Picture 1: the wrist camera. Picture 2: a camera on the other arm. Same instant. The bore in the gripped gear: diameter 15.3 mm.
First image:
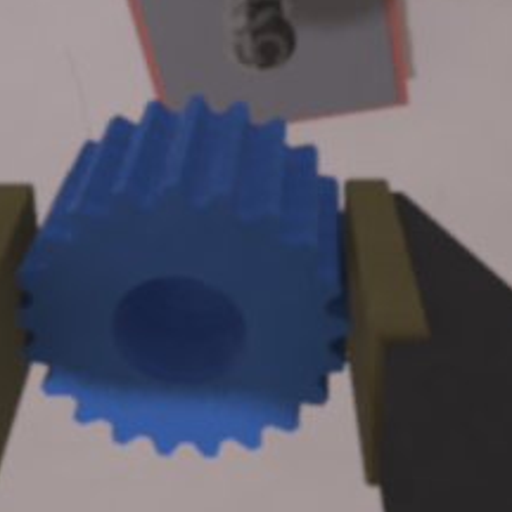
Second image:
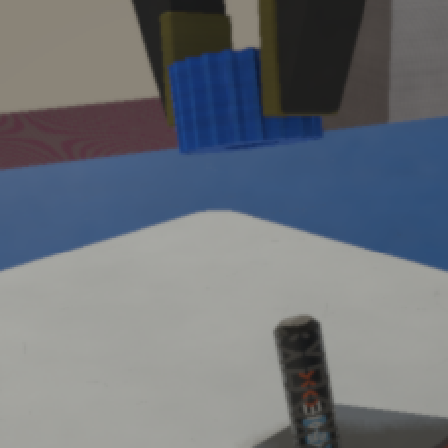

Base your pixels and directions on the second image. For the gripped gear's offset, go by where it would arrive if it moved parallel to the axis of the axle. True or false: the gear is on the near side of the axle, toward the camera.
False
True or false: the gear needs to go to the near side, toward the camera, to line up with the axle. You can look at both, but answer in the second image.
True
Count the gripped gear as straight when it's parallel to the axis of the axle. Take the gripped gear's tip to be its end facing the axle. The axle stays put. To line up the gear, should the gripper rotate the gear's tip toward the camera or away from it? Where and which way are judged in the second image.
Rotate the tip 9° away from the camera.
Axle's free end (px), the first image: (259, 48)
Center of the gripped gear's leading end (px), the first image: (202, 222)
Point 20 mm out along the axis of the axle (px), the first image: (260, 114)
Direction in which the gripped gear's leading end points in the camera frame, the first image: [0.07, -0.40, 0.92]
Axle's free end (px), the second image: (295, 320)
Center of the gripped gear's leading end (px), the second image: (251, 145)
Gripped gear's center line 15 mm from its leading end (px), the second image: (244, 86)
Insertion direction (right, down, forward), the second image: [0.18, 0.92, 0.34]
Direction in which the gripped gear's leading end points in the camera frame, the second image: [0.11, 0.97, 0.20]
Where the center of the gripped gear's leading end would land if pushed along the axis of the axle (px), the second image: (282, 315)
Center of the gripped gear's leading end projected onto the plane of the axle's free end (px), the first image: (213, 39)
